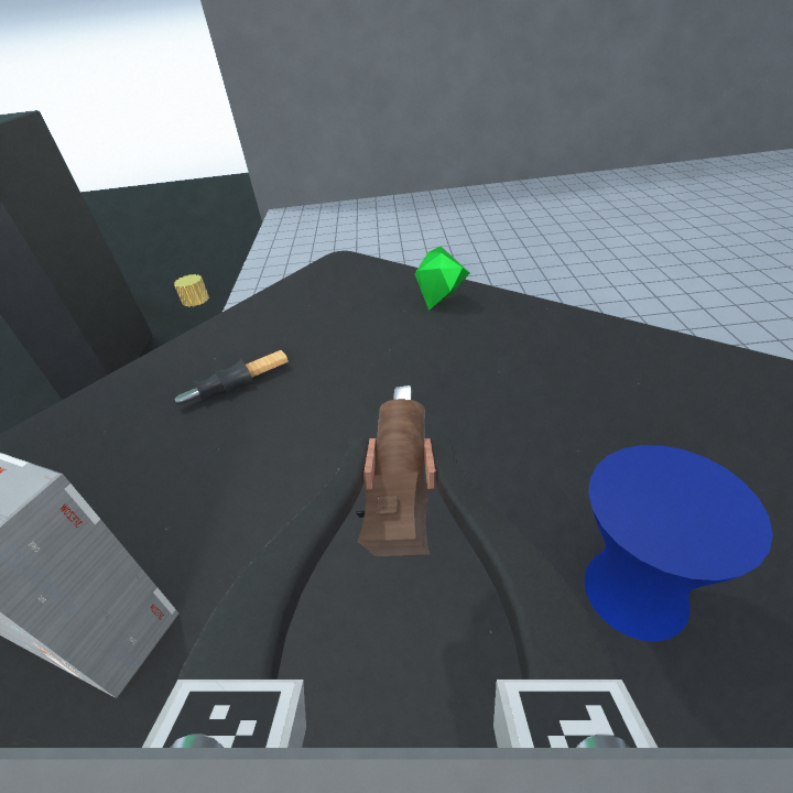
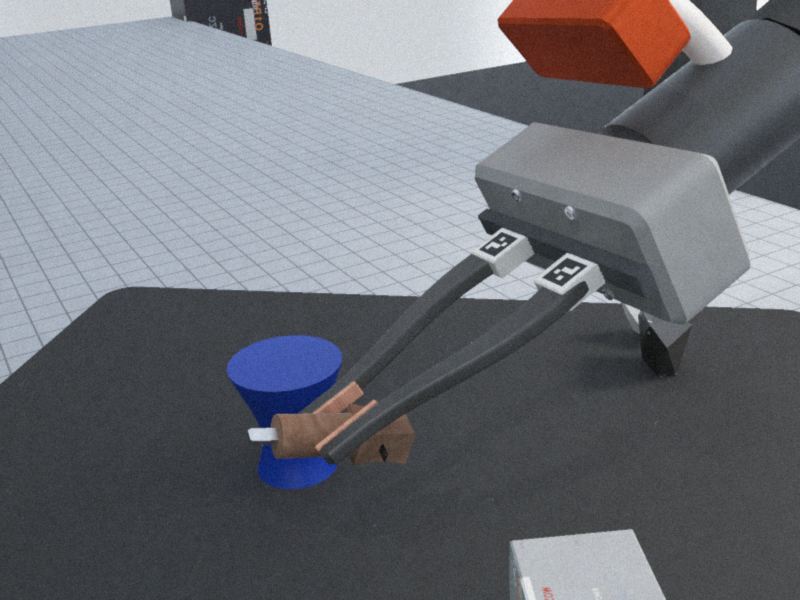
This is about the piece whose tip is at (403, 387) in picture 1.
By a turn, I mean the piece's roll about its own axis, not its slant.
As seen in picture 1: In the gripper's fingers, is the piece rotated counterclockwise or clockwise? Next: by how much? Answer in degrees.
counterclockwise, 17.6°
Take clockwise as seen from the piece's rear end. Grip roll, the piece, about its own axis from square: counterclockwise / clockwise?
counterclockwise
